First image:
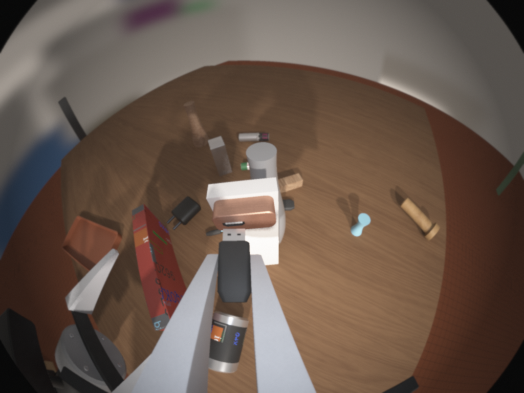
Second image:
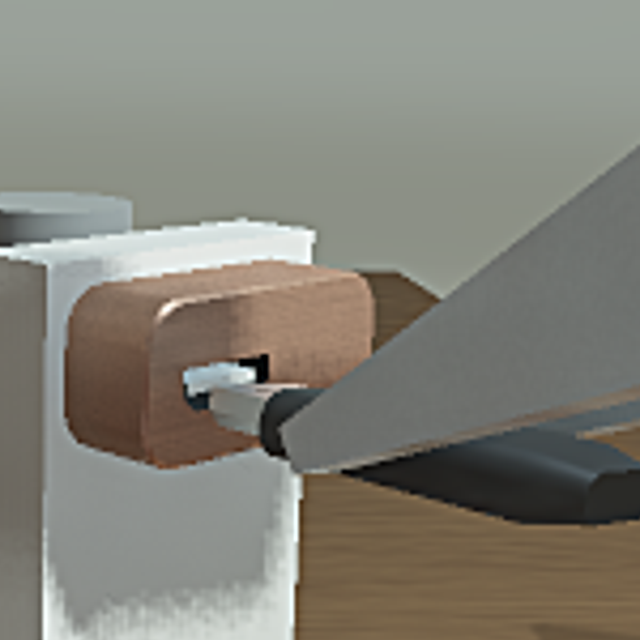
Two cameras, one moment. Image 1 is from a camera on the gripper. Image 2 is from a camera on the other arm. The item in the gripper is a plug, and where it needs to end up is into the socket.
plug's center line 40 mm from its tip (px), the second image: [567, 483]
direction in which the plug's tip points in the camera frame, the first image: [-0.06, -0.78, 0.62]
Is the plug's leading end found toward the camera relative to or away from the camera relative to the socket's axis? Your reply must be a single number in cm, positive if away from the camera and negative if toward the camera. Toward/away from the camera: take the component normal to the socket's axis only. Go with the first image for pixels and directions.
+0.17
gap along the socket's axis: 0.34 cm
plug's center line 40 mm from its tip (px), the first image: [234, 292]
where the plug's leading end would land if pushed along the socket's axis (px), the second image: [226, 398]
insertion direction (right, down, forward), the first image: [-0.06, -0.78, 0.62]
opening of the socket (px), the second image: [226, 383]
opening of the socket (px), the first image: [233, 224]
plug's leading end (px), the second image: [249, 404]
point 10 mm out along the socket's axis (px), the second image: [295, 399]
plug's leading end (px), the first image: [234, 230]
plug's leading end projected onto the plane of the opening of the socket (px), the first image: [234, 225]
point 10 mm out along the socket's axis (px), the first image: [233, 238]
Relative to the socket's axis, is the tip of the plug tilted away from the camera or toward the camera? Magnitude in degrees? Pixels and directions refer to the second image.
0 degrees
